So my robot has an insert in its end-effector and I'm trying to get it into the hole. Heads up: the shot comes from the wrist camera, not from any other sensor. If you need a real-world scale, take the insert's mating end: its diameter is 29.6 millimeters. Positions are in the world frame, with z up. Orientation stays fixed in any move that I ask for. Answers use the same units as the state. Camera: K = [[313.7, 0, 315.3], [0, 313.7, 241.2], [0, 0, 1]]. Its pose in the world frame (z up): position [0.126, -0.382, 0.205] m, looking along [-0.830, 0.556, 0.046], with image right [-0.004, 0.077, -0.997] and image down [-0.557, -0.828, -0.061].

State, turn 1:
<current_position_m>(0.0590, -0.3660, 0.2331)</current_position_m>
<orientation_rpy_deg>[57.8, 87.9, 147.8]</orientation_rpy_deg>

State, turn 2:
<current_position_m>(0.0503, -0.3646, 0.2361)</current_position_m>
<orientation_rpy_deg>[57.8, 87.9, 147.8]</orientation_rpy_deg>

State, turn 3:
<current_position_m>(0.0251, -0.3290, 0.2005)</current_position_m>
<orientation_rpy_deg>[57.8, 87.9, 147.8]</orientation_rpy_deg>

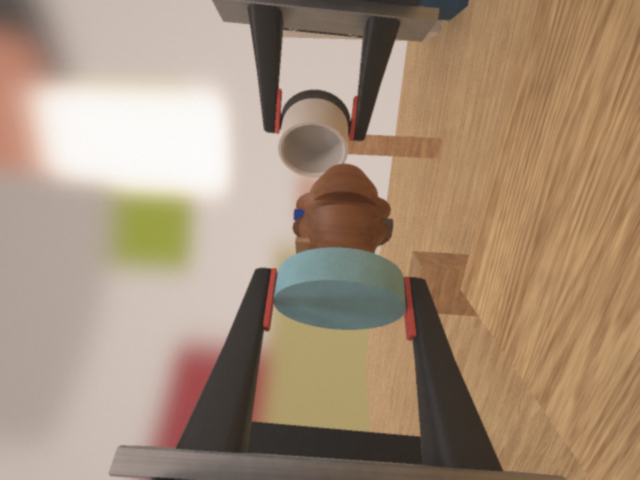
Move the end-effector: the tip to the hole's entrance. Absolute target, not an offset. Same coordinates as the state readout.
(0.0228, -0.3091, 0.2164)
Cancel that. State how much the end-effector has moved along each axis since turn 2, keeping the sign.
(-0.0252, 0.0356, -0.0356)
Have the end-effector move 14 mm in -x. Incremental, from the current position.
(-0.0140, 0.0000, 0.0000)
